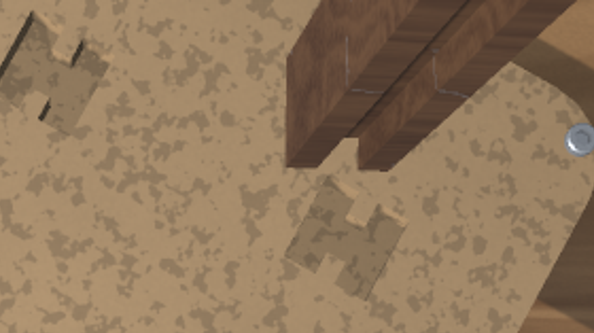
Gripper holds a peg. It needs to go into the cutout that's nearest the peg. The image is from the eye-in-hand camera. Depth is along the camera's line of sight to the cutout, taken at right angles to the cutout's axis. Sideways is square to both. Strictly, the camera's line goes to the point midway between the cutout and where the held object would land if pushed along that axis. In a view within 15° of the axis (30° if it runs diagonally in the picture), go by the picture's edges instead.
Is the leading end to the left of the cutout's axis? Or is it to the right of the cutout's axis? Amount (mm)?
left, 9 mm
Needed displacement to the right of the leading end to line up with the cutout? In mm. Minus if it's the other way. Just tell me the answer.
+9
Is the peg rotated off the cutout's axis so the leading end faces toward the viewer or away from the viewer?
away
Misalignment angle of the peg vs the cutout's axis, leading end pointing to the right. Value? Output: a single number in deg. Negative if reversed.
-6.7
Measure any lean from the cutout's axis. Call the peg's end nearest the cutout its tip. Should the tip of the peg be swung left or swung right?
It should be swung right.
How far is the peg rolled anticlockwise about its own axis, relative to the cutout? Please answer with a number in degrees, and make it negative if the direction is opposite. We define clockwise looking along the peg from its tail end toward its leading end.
+29.2
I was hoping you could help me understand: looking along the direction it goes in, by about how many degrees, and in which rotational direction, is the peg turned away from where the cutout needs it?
29.2° counterclockwise
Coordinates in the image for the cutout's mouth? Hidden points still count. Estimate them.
[346, 238]
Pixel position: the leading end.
[336, 117]
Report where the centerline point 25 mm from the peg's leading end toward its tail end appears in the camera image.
[416, 20]
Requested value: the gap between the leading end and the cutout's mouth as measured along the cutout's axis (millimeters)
36 mm
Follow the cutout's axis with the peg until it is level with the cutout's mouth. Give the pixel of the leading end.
[284, 225]
